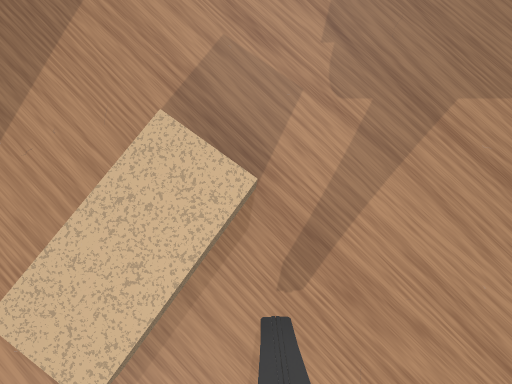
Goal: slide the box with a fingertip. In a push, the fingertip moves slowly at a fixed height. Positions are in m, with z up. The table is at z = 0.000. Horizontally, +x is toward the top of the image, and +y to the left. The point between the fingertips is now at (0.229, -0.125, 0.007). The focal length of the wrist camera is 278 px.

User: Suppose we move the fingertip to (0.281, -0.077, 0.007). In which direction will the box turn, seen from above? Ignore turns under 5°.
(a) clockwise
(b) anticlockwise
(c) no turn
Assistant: b
